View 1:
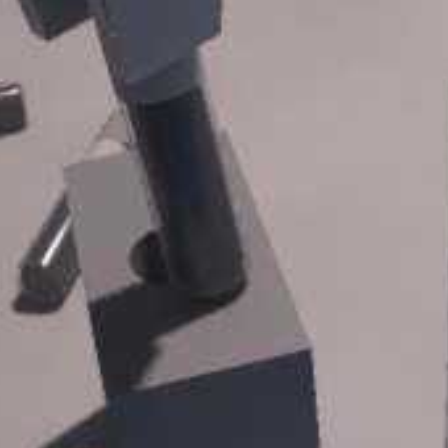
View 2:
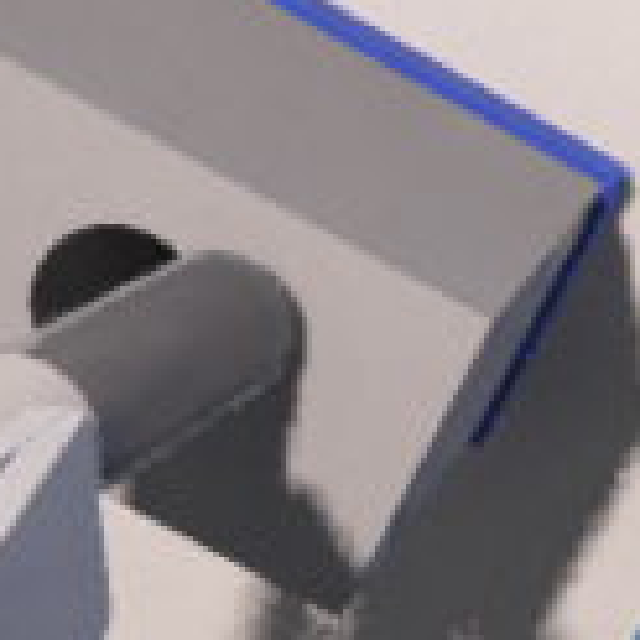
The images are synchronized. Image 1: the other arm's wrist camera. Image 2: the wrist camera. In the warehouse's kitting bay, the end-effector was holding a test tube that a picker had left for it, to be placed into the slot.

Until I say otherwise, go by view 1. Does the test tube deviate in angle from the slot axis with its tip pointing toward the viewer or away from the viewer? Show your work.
If it were straight, the test tube would be seen about 49° from end-on
It's seen about 56° from end-on
Its rear end leans 56 - 49 = 7° away from the viewer, so its tip points toward the viewer
Answer: toward
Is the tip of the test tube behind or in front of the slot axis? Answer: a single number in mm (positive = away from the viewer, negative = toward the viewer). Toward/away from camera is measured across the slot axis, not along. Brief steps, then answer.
View 1: tip at (212, 275), slot at (175, 253)
View 2: tip at (228, 320), slot at (119, 312)
Let g be the gap along the axis, d the offset away from view 1's camera, and s the offset to the right in view 1
s ≈ 4.0 mm
In view 1 it looks -3.5 mm out along the axis: 0.77 g + 0.63 d - 0.01 s = -3.5
In view 2 it looks 4.6 mm across the axis (down is positive): -0.93 d - 0.36 s = 4.6
Solving: g = 0.8 mm, d = -6.5 mm
Answer: -6.5
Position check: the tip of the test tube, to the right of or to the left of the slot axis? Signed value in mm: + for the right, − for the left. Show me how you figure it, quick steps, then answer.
Tip at (212, 275), slot at (175, 253)
Gap along the axis ≈ 0.8 mm
Pushed straight in, it lands at (213, 280)
Its miss has a component of 32.3 px to the right
Scale that way ≈ 7.99 px/mm
Offset = 32.3 / 7.99 = 4.0 mm
Answer: 4.0
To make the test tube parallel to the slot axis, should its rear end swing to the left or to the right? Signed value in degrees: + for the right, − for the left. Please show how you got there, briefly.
Tip at (212, 275)
20 mm back along its center line: (174, 134)
If it were straight, that would be at (191, 141)
The difference has a component of 15.4 px to the left
At about 8.95 px/mm, that's 15.4 / 8.95 = 1.7 mm
Its rear end leans asin(1.7 / 20) = 5° that way, so its tip points to the right
Answer: 5
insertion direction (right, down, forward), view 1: [0.06, 0.64, 0.77]
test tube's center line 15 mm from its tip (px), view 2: (118, 383)
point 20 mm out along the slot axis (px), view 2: (4, 398)
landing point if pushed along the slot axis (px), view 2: (232, 317)
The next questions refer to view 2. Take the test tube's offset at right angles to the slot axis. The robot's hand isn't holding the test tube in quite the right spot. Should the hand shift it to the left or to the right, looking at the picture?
It should shift it to the left.
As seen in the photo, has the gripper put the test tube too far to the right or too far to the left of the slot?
It has put it too far to the right.
